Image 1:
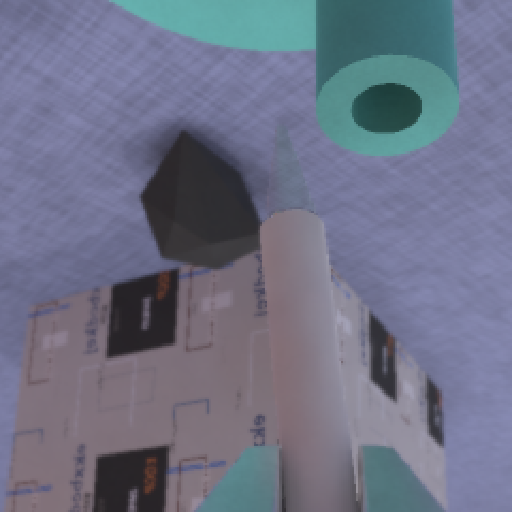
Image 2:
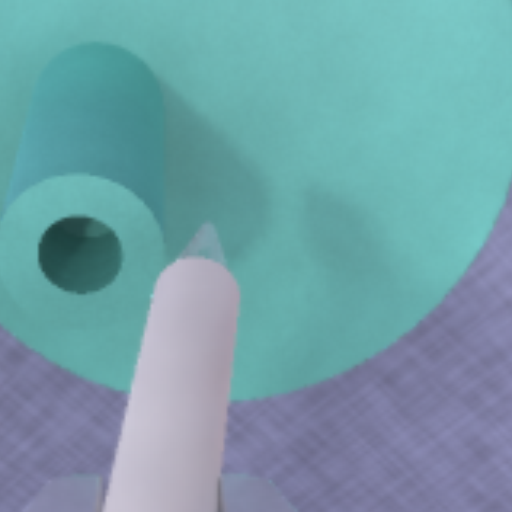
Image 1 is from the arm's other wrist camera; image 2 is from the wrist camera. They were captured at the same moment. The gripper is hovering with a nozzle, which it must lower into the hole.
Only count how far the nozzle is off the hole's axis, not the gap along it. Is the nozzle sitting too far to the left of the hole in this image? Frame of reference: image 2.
No
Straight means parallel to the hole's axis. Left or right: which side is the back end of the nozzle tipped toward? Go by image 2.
Left
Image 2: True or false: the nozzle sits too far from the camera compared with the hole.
False
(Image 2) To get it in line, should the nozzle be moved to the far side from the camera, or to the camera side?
To the far side from the camera, 4.0 mm.
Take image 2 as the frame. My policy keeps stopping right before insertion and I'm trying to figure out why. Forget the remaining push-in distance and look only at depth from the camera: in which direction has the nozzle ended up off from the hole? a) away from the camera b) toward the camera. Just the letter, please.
b
